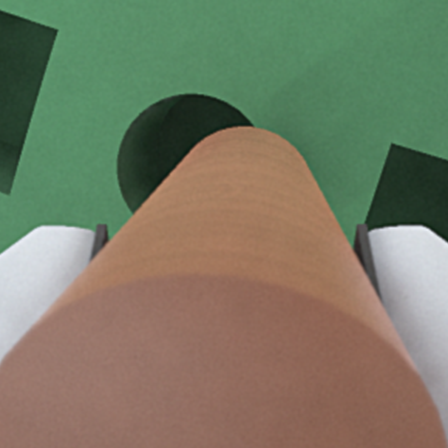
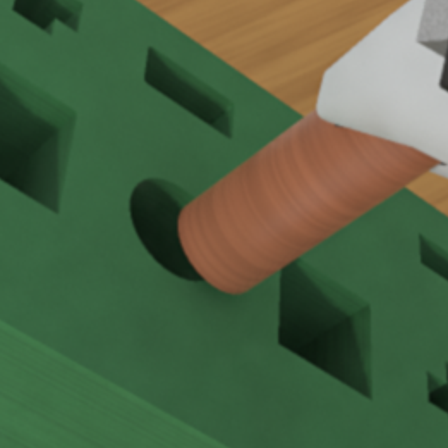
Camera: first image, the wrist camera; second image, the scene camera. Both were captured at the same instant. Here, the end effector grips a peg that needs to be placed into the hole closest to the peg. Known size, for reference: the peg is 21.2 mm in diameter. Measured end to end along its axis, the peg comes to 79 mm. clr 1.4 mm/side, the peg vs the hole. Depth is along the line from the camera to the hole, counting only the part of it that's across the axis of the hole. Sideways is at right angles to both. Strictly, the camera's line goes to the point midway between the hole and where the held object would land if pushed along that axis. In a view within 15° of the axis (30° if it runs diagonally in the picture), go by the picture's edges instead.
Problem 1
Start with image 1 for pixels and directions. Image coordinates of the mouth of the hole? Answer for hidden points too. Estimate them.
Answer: (191, 170)
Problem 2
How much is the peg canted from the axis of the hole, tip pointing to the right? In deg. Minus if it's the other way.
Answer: -1.7
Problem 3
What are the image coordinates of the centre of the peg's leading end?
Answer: (244, 195)
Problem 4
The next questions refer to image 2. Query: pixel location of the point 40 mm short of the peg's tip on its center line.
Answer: (365, 143)
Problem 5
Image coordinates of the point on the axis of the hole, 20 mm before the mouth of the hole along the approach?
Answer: (242, 177)
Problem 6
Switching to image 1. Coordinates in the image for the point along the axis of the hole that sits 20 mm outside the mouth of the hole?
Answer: (171, 191)
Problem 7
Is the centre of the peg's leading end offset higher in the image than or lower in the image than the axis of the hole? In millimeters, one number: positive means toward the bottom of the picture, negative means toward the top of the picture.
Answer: 3.5
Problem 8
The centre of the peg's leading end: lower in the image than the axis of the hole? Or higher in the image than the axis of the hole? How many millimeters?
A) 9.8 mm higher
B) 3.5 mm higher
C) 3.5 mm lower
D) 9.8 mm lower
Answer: C
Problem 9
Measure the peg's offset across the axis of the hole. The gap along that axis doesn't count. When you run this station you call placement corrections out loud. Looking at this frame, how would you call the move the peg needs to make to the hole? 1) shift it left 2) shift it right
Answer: 1
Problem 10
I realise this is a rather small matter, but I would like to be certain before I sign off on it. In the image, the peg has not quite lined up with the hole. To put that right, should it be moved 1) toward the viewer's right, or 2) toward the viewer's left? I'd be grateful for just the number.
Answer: 2
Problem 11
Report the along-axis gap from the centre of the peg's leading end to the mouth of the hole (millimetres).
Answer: 2.4 mm
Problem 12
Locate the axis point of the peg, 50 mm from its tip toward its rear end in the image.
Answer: (231, 299)
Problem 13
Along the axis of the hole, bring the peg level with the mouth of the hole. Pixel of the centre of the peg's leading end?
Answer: (245, 193)
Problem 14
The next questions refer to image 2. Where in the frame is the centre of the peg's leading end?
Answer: (217, 247)
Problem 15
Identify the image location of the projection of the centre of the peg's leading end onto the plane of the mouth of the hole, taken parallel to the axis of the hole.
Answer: (209, 253)
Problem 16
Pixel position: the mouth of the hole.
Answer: (176, 228)
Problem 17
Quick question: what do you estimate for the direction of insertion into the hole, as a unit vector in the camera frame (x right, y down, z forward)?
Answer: [-0.59, 0.48, 0.65]
